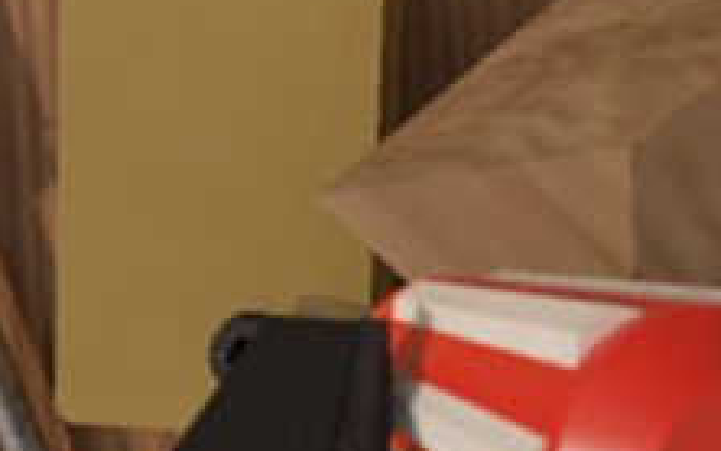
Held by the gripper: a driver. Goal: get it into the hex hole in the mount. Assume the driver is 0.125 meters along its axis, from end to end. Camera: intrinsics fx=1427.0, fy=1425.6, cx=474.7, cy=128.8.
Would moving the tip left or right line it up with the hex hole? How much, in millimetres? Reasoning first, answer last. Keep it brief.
Tip at (311, 316), hex hole at (248, 358)
Gap along the axis ≈ 5.8 mm
Pushed straight in, it lands at (318, 304)
Its miss has a component of 71.3 px right
Scale that way ≈ 7.68 px/mm
Offset = 71.3 / 7.68 = 9.3 mm
So: 9.3 mm left
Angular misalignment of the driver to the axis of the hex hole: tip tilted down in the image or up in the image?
Down
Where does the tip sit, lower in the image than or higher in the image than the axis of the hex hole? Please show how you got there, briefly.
Tip at (311, 316), hex hole at (248, 358)
Gap along the axis ≈ 5.8 mm
Pushed straight in, it lands at (318, 304)
Its miss has a component of 55.0 px up in the image
Scale that way ≈ 7.5 px/mm
Offset = 55.0 / 7.5 = 7.3 mm
So: Higher
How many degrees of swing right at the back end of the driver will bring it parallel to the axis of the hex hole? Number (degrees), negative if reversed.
-18
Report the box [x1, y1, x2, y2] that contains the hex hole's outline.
[225, 337, 271, 379]
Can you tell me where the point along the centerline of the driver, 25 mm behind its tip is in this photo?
(343, 328)
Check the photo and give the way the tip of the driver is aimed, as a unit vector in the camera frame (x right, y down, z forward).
[-0.25, 0.07, 0.97]
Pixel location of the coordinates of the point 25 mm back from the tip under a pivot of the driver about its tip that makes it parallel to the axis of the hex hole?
(271, 380)
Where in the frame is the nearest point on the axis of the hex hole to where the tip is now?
(238, 372)
